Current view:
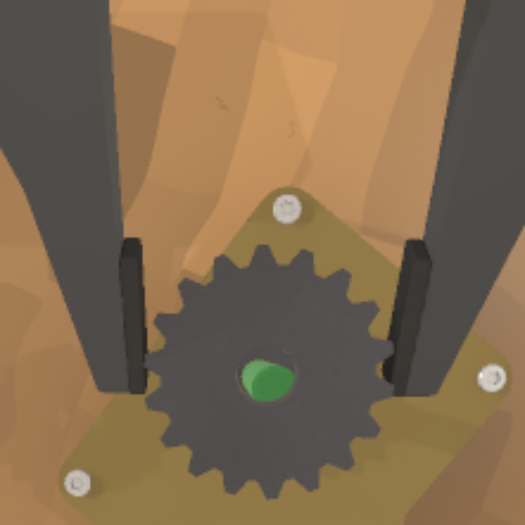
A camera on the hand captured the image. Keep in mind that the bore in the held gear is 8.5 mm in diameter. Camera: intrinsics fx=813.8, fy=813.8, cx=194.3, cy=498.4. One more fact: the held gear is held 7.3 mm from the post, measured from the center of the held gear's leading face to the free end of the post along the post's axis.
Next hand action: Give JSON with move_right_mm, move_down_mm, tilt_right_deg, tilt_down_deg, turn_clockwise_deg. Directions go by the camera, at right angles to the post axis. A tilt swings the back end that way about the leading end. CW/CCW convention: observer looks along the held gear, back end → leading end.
{"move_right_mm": 1.9, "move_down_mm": 2.8, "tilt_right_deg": 2, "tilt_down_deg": -1, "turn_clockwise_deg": 0}
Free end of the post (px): [275, 389]
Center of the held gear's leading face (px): [266, 372]
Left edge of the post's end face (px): [257, 389]
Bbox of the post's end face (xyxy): [257, 370, 293, 407]
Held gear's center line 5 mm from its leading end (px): [266, 374]
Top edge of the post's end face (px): [275, 370]
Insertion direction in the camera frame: [0.03, -0.18, 0.98]
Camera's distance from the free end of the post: 13.1 cm
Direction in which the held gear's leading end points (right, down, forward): [0.07, -0.20, 0.98]
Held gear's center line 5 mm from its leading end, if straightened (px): [268, 374]
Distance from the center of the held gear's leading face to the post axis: 3.4 mm
